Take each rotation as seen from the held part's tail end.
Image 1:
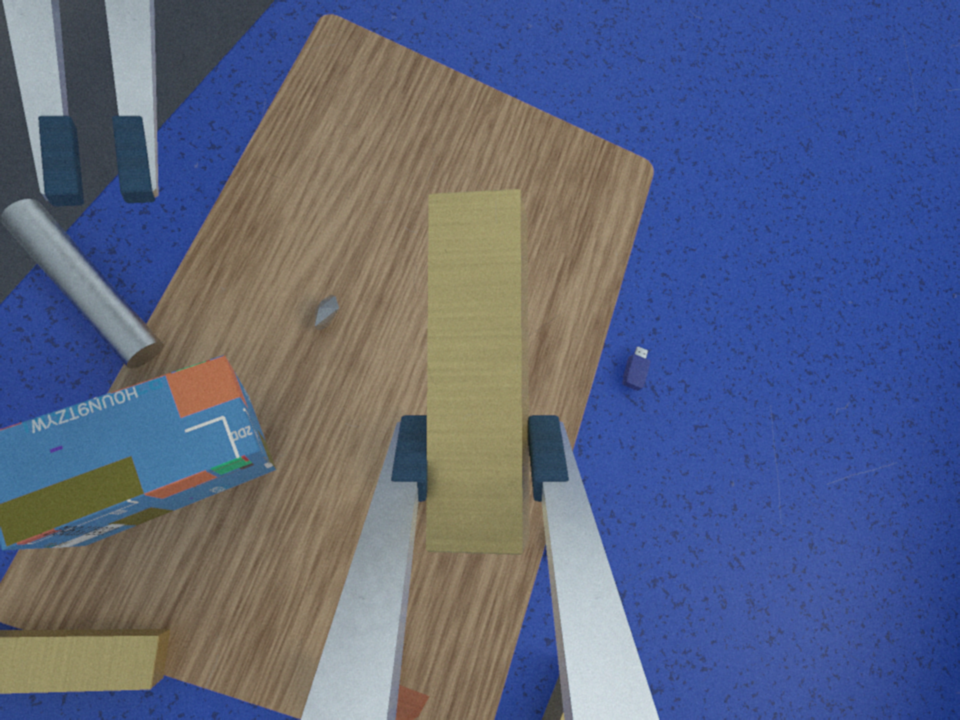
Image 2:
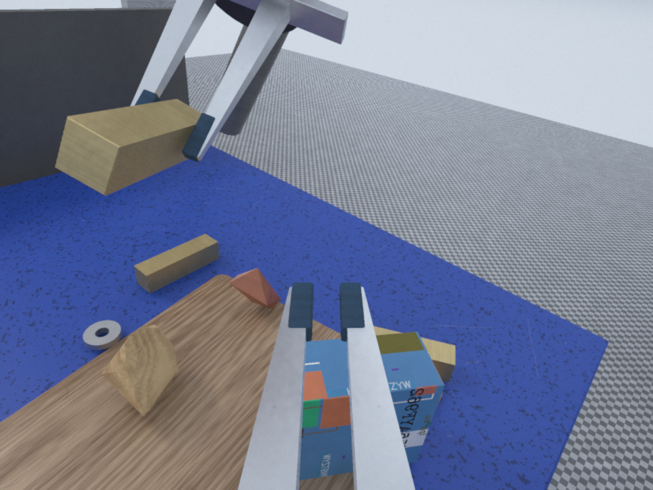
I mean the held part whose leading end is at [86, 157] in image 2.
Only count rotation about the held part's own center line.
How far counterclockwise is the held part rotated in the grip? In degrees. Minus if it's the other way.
9
